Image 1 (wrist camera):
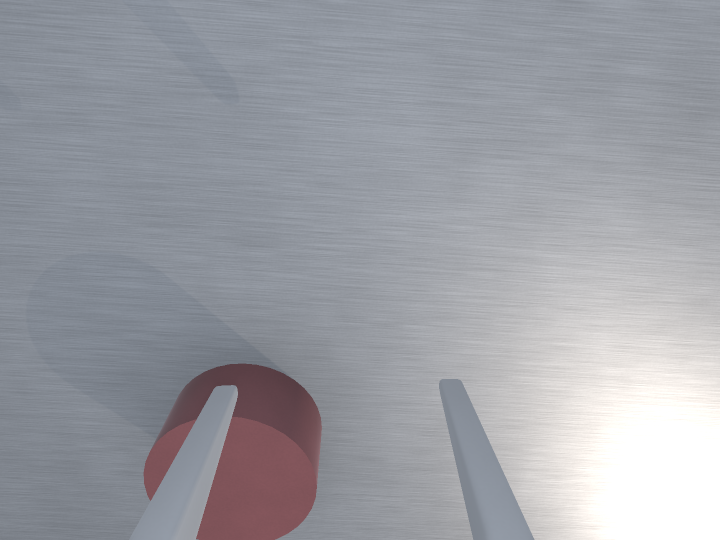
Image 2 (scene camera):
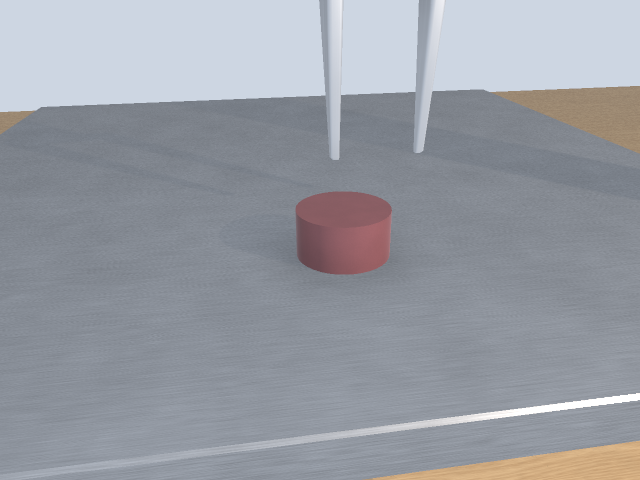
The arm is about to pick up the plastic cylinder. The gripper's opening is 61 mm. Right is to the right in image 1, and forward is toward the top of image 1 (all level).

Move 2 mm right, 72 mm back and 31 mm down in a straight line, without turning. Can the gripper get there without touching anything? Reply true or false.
false
